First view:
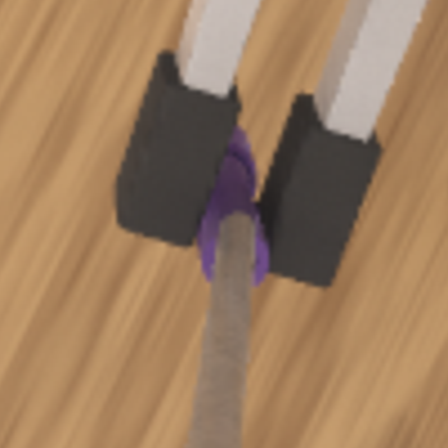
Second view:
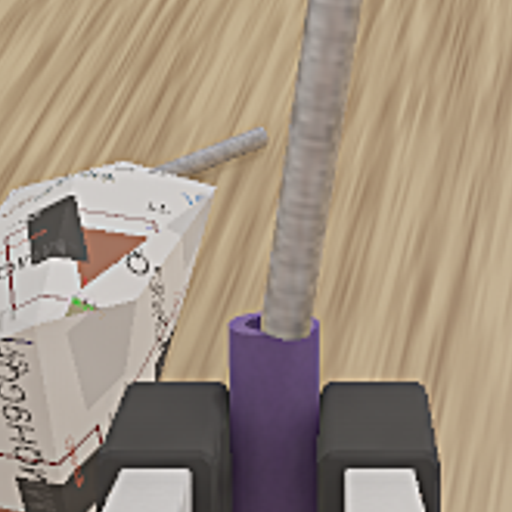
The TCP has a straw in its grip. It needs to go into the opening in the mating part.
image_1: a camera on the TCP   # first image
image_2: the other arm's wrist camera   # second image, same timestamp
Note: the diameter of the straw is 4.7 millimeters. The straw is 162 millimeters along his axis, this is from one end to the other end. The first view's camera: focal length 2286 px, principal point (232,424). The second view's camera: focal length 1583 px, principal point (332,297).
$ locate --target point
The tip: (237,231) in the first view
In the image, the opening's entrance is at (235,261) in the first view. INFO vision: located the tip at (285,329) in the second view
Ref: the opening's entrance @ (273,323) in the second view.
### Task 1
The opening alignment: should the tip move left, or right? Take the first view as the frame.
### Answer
left

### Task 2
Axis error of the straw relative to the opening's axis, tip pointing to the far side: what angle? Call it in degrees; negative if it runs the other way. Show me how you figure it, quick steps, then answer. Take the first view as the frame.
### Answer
Tip at (237,231)
50 mm back along its center line: (227,322)
If it were straight, that would be at (277,393)
The difference has a component of 76.9 px to the near side
At about 8.68 px/mm, that's 76.9 / 8.68 = 8.9 mm
Its back end leans asin(8.9 / 50) = 10° that way, so its tip points to the far side
So: 10

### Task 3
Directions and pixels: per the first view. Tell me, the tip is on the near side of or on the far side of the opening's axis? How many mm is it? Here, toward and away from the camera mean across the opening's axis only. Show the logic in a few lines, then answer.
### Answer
The first view: tip at (237,231), opening at (235,261)
The second view: tip at (285,329), opening at (273,323)
Let g be the gap along the axis, d the offset away from the first view's camera, and s the offset to the right in the first view
s ≈ 1.1 mm
In the first view it looks -3.6 mm out along the axis: 0.36 g + 0.93 d - 0.01 s = -3.6
In the second view it looks -0.5 mm out along the axis: 0.96 g + 0.24 d - 0.13 s = -0.5
Solving: g = 0.7 mm, d = -4.1 mm
So: near side, 4.1 mm

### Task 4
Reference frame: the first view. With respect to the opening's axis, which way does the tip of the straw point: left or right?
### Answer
right
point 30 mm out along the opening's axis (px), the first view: (257,353)
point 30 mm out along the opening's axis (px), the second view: (270,3)
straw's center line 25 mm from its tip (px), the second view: (325,66)
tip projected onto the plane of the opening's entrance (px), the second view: (285,335)
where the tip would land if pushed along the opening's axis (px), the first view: (237,229)

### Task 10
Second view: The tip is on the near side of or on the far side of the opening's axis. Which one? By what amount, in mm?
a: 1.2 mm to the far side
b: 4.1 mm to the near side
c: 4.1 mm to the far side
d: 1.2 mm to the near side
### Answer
b

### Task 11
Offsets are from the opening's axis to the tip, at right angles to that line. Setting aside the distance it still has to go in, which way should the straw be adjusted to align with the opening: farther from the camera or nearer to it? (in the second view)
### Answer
Farther
